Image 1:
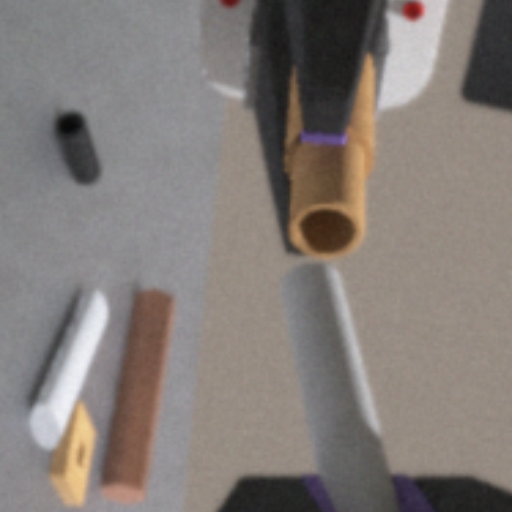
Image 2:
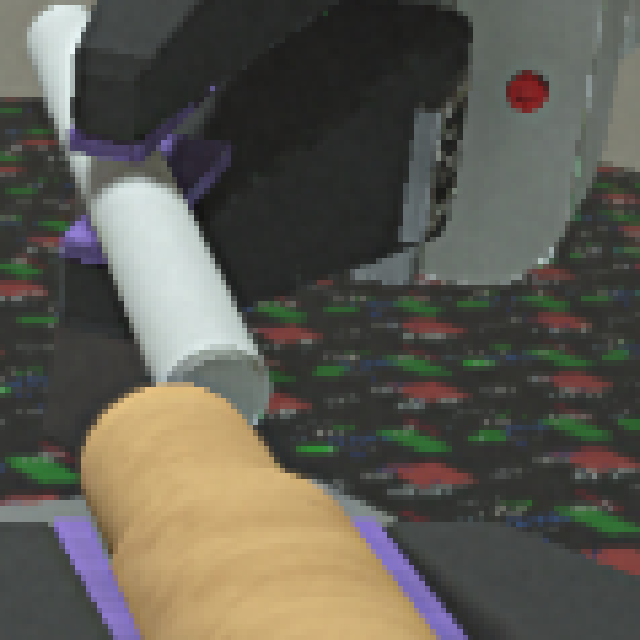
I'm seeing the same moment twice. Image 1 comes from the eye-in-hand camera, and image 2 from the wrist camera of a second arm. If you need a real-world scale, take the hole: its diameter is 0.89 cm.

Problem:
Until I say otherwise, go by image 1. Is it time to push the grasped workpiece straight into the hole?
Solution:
Not yet. Tilt the grasped workpiece's tail end 11° left, pivoting on its tip. Shift the grasped workpiece 2.1 mm right and 8.4 mm to the far side. Then push it straight in.
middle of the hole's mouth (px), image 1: x=326, y=231
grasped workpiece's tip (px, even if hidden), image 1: x=309, y=281
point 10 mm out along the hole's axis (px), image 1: x=324, y=273
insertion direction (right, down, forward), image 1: [0.15, -0.71, 0.69]
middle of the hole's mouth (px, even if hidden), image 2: x=168, y=466
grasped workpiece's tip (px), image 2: x=218, y=398
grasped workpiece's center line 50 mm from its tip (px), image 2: x=106, y=137
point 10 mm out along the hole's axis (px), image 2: x=139, y=415
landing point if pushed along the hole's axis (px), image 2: x=293, y=507
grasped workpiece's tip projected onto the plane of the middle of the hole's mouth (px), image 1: x=314, y=186
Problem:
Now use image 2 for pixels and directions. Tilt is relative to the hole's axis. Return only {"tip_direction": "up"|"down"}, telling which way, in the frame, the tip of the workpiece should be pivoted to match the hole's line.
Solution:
{"tip_direction": "up"}
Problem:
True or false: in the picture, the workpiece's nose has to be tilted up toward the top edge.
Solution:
True
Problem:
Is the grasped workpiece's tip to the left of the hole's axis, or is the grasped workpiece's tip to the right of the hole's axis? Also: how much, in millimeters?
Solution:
right, 8.2 mm
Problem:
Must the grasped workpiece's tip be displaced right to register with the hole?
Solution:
no
